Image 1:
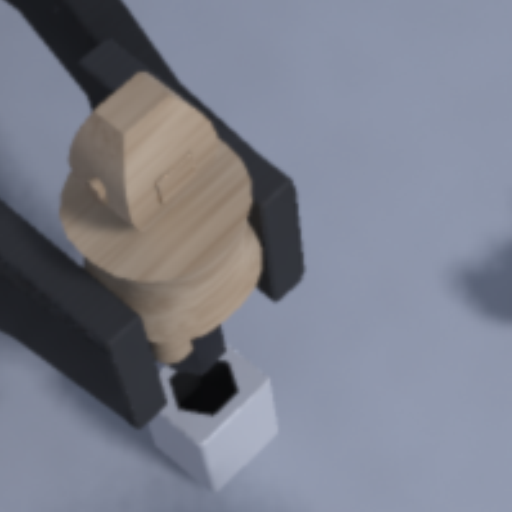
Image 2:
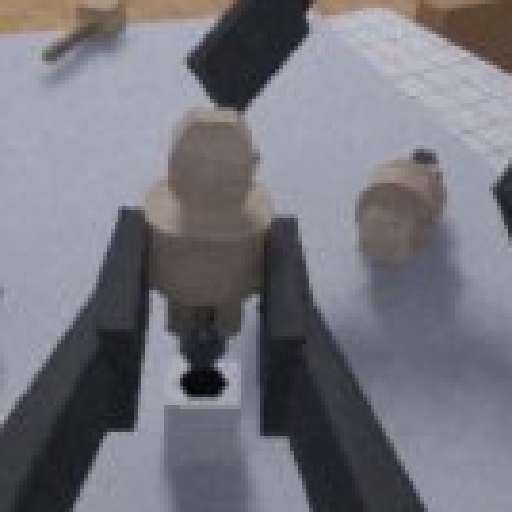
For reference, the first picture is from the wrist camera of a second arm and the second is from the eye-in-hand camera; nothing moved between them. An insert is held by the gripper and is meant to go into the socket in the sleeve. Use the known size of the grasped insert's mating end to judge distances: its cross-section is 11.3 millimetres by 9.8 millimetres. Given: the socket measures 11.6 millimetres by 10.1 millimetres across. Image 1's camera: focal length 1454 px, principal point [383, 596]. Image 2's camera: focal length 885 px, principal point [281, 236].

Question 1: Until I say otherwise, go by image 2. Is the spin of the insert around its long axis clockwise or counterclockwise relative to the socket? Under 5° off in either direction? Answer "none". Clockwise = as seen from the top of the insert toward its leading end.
none
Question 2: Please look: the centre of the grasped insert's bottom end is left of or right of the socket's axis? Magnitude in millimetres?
1 mm left
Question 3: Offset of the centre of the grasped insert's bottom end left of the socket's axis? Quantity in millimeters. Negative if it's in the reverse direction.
1
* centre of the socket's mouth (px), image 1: [203, 385]
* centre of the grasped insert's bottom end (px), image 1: [194, 350]
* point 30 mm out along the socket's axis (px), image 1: [178, 288]
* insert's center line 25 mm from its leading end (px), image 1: [172, 264]
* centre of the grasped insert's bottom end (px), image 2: [201, 355]
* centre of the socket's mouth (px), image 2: [203, 382]
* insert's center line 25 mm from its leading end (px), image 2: [206, 267]
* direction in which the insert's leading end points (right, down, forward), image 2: [-0.09, 0.81, 0.58]
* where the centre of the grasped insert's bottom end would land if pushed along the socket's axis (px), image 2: [200, 385]
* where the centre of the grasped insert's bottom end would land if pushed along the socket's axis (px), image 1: [201, 379]
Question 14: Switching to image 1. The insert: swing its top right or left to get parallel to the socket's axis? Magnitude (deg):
0°
